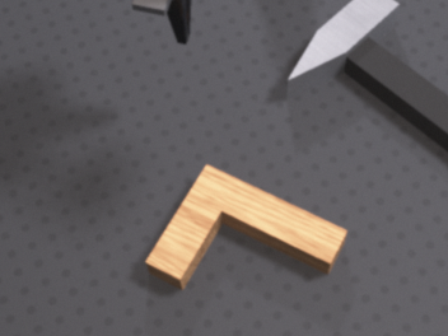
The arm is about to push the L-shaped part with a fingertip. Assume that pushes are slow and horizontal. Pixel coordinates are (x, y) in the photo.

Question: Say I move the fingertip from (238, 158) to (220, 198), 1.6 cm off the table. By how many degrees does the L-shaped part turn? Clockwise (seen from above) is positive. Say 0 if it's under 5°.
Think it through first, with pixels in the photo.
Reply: In the photo, it goes mostly down.
The center of mass is at (239, 226).
The push's line passes left of the center of mass.
Pushing down, left of the center of mass, turns it counterclockwise.
Answer: -15
